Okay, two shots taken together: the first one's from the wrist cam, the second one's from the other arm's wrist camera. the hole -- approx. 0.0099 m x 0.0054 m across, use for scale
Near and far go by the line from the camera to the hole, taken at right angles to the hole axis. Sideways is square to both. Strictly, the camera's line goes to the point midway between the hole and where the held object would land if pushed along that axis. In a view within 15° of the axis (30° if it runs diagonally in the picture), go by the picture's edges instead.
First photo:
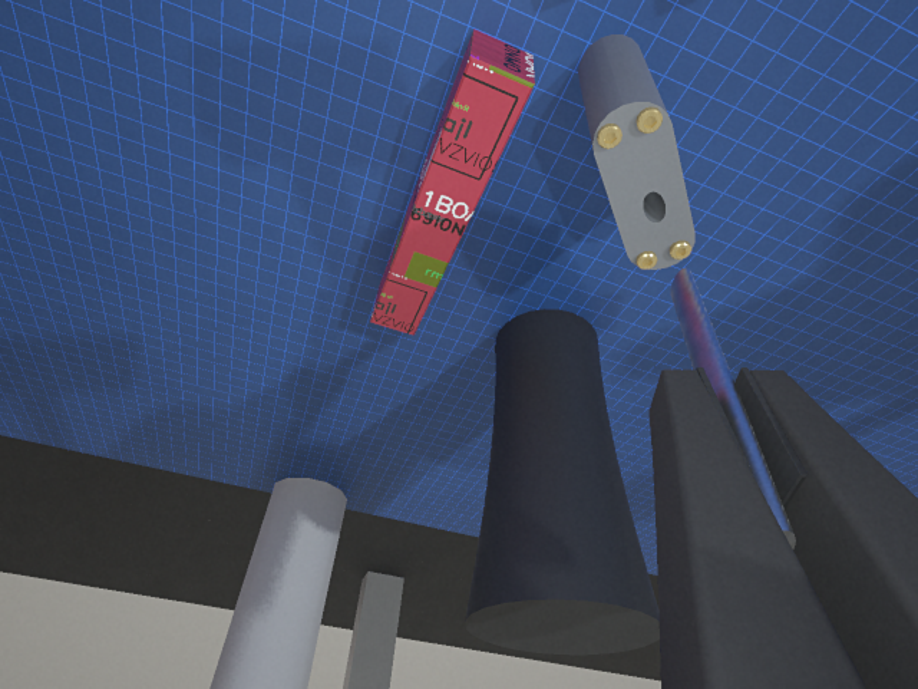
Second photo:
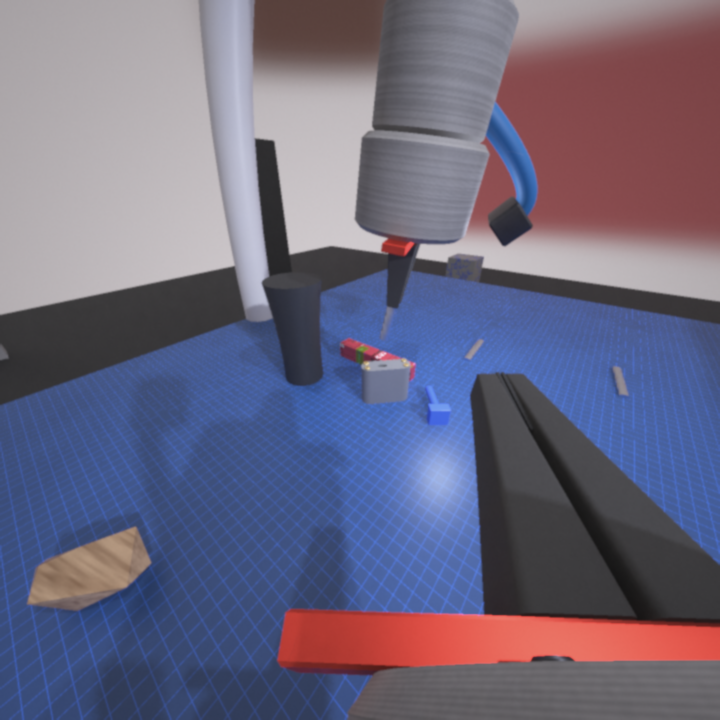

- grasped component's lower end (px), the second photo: (383, 339)
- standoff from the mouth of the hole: 31 mm
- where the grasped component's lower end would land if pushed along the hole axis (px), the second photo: (382, 366)
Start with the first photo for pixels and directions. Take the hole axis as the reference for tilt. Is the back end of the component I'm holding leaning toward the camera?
Yes.
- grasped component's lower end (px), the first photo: (681, 285)
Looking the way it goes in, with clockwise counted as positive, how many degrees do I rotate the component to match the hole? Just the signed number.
-25
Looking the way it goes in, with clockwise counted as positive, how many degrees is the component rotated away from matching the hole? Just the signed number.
+25
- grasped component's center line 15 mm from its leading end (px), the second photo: (387, 325)
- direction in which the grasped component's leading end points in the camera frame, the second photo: [-0.20, 0.85, 0.49]
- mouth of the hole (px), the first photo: (654, 207)
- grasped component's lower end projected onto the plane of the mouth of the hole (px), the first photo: (656, 206)
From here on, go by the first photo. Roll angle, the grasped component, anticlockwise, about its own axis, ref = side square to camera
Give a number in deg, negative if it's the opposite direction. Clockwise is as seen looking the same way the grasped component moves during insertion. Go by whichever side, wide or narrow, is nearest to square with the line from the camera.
-29
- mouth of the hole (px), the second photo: (382, 365)
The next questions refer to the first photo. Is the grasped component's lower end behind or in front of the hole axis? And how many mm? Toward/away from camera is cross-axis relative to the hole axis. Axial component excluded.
0 mm
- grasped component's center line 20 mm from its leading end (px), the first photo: (699, 338)
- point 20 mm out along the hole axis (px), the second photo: (382, 348)
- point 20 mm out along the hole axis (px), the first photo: (669, 256)
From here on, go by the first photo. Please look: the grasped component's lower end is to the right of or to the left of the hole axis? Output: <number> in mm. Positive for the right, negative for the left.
1
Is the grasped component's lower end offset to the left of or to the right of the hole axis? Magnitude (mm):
1 mm right
